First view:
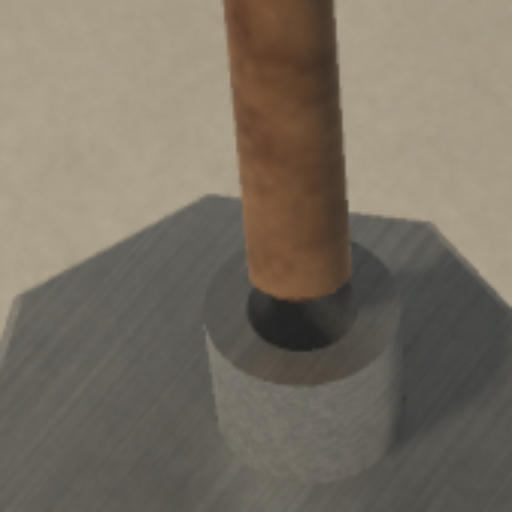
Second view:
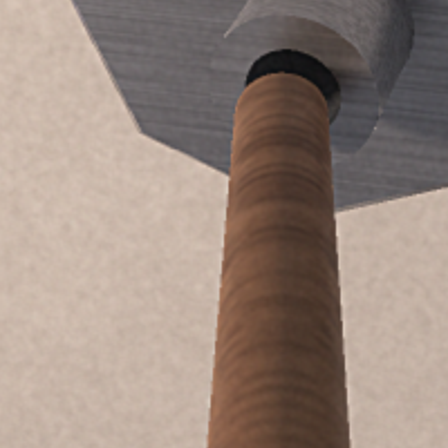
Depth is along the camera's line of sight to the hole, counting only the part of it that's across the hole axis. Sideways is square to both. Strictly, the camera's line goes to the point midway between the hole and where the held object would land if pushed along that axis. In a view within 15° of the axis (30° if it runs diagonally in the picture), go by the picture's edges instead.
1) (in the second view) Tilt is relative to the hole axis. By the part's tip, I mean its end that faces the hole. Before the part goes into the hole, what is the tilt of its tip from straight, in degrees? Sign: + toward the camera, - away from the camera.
-19°
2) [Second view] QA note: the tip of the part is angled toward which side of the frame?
Left
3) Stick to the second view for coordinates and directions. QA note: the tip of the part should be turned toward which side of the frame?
Right
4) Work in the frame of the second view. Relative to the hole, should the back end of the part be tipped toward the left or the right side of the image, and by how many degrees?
Toward the left side, 9 degrees
